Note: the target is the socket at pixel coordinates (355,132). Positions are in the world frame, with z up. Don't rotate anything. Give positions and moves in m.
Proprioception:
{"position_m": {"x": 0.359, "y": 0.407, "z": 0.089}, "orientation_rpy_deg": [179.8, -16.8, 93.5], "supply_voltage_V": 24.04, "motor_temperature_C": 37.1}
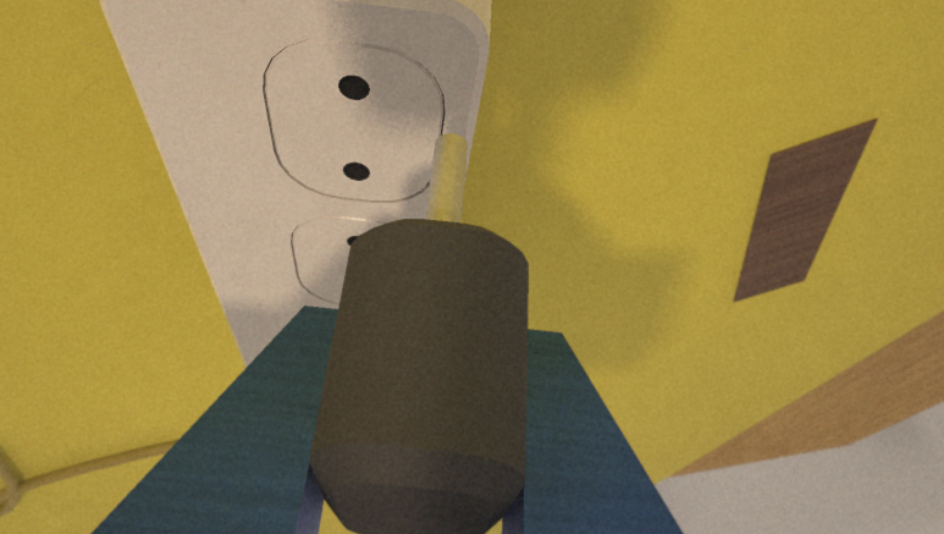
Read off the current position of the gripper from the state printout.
{"x": 0.359, "y": 0.407, "z": 0.089}
